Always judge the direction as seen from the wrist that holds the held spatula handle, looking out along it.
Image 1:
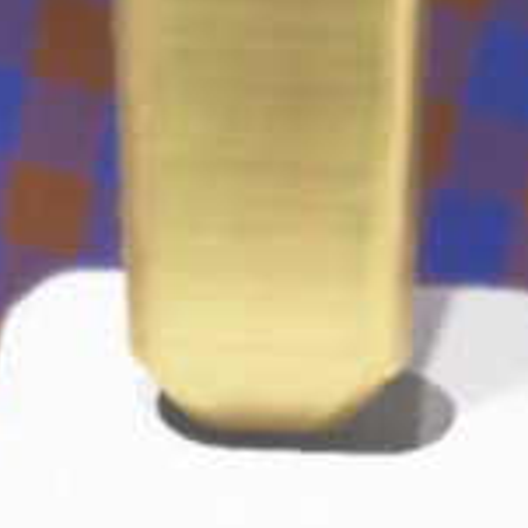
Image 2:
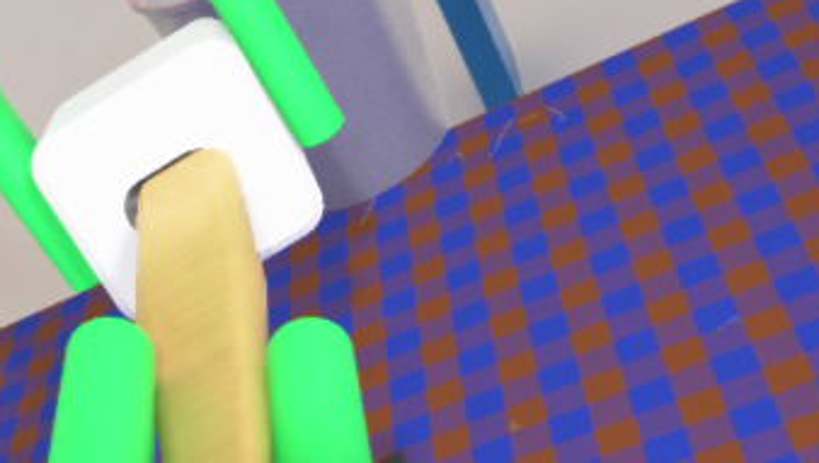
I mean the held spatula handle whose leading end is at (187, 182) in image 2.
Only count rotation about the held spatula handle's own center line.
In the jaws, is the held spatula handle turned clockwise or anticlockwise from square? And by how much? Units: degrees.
31° anticlockwise
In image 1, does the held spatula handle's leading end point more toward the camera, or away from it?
away
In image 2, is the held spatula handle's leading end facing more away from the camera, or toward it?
away
